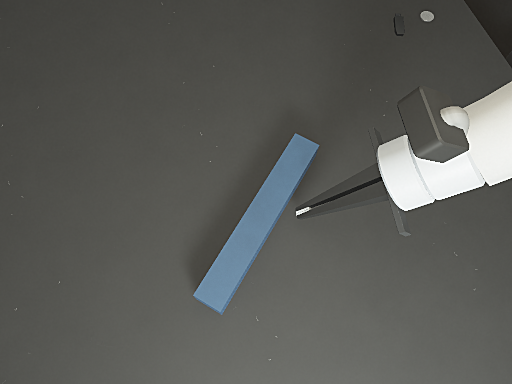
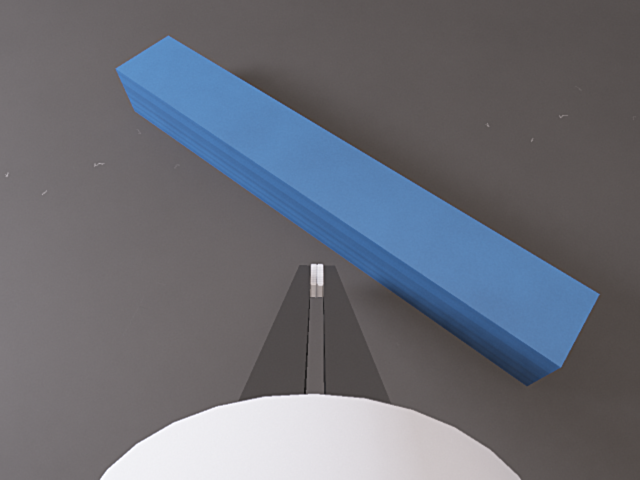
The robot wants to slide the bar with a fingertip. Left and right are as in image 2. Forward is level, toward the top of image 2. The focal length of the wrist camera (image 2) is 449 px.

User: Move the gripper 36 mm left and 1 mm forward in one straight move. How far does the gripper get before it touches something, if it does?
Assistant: All the way

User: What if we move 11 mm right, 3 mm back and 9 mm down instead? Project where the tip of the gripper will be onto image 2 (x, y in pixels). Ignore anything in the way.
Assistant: [343, 287]

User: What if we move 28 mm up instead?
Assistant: [317, 231]

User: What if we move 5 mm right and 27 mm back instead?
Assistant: [330, 340]

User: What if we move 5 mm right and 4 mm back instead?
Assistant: [329, 281]

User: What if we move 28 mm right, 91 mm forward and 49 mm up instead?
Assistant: [392, 5]
